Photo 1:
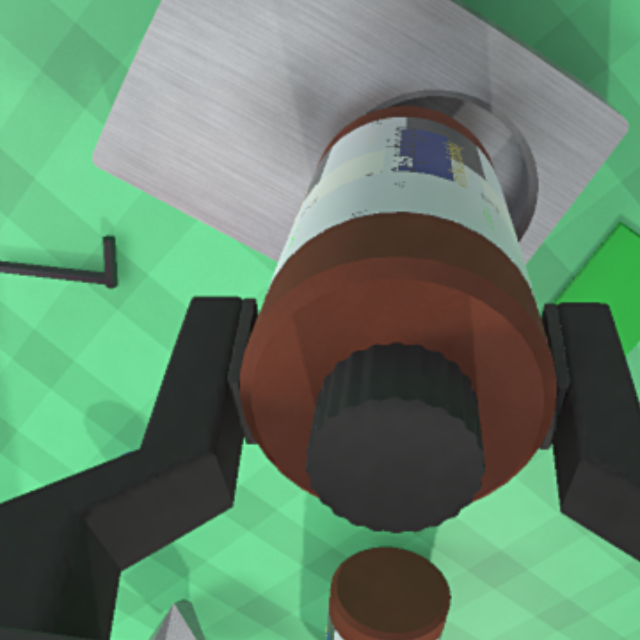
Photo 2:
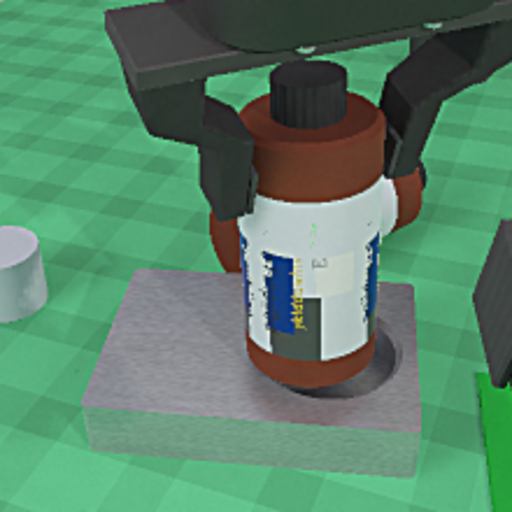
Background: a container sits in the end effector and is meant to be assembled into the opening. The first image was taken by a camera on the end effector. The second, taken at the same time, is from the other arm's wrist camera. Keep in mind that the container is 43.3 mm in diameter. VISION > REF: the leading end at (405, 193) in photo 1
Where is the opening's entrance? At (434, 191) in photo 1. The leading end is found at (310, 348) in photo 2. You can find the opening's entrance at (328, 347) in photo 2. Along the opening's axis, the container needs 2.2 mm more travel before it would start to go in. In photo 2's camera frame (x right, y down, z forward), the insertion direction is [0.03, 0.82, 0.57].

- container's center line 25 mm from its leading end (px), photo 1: (404, 233)
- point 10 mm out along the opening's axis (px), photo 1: (435, 207)
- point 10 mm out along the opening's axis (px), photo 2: (329, 325)
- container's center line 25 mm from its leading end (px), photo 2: (309, 288)
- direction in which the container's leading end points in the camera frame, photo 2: [0.06, 0.84, 0.55]
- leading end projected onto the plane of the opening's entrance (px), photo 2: (310, 353)
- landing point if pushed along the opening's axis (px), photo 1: (405, 189)
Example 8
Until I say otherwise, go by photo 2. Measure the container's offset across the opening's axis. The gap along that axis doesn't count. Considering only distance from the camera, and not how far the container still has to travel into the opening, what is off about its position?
It is too close to the camera
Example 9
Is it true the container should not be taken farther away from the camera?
No
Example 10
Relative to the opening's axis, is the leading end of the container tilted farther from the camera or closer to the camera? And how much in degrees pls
1° closer
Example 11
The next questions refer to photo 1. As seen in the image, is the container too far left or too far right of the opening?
Too far left
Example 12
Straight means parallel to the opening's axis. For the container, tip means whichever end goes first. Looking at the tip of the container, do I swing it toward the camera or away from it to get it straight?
Toward
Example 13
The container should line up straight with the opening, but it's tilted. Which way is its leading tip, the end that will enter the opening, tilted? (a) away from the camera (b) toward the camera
a
